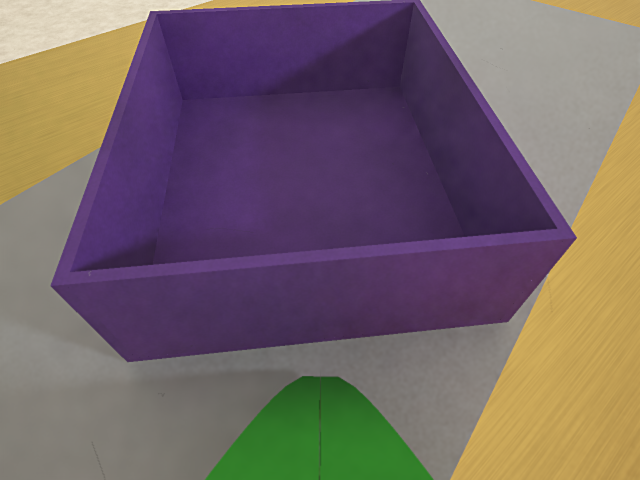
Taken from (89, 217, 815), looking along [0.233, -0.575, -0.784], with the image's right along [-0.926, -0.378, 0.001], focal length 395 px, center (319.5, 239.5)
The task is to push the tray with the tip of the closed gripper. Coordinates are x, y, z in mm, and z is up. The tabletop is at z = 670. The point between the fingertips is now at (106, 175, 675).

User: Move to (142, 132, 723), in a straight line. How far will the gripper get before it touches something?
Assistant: About 22 mm
